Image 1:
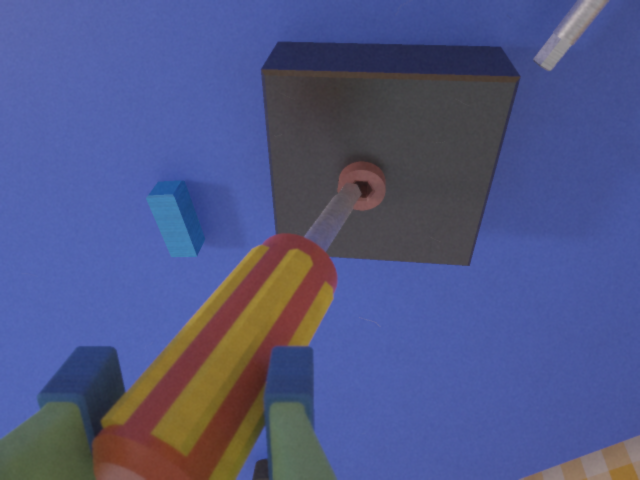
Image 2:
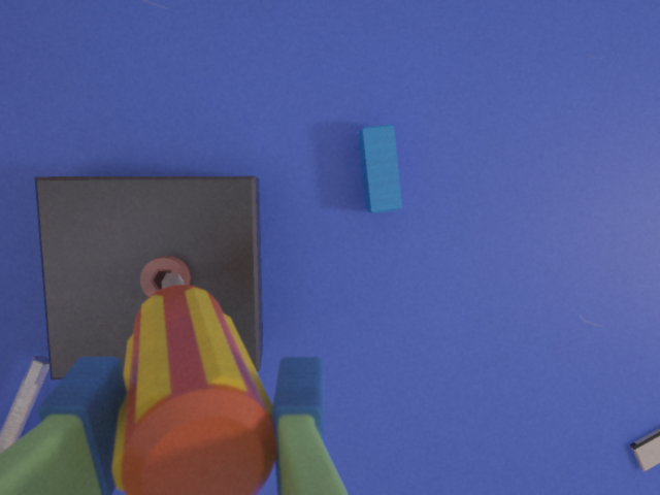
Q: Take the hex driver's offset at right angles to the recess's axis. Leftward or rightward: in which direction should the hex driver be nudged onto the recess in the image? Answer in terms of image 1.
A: Rightward

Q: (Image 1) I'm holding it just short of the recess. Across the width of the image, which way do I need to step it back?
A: To the right.

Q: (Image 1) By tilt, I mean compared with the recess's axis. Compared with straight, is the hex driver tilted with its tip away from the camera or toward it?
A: It's tilted with its tip away from the camera.

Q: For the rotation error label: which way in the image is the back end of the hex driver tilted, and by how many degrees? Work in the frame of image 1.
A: Left, 15.1°

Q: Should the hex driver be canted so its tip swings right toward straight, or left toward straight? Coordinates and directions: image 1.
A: Left

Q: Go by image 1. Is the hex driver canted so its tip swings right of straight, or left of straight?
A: Right
